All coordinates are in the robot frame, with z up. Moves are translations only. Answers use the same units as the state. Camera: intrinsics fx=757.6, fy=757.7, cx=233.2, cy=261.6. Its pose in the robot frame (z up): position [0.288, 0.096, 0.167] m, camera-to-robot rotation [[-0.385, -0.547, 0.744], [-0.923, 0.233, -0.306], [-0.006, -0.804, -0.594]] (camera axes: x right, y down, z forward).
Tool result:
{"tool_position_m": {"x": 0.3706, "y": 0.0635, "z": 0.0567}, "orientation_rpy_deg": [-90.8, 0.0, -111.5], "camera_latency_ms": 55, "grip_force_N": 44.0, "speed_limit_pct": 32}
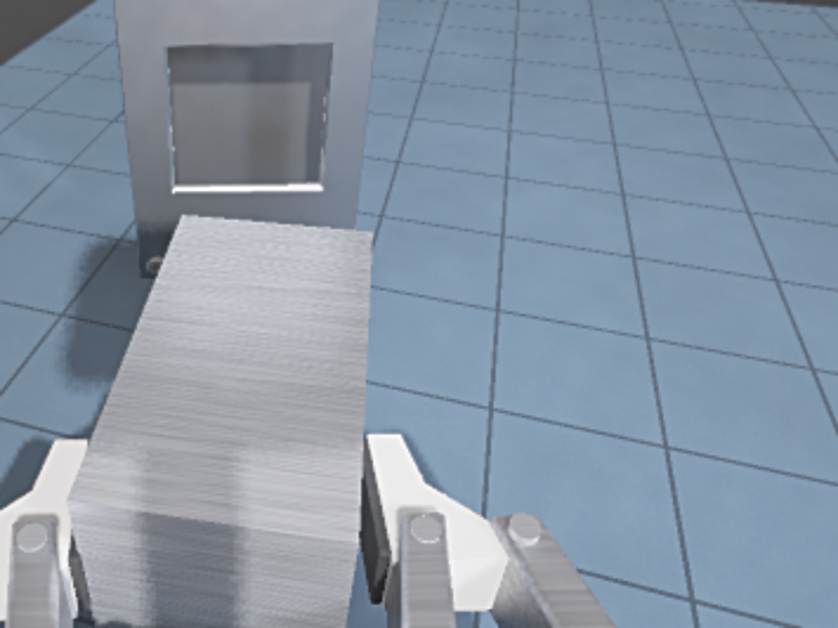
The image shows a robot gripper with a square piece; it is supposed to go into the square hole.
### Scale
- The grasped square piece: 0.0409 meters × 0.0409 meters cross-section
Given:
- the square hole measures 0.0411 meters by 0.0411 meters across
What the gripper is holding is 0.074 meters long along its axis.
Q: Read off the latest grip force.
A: 44.0 N
